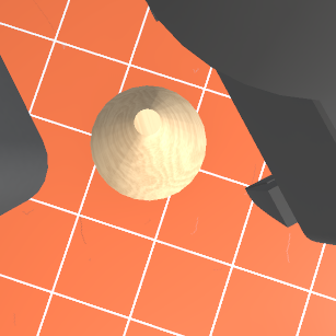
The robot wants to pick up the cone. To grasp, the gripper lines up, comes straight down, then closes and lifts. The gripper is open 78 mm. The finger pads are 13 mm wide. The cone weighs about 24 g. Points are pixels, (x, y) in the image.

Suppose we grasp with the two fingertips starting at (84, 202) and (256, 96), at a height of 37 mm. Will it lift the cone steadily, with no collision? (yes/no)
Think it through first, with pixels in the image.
Way in: clear.
The fingers overlap it by 2 mm from their tips.
They only catch its edge, so the first finger pushes it aside.
Answer: no
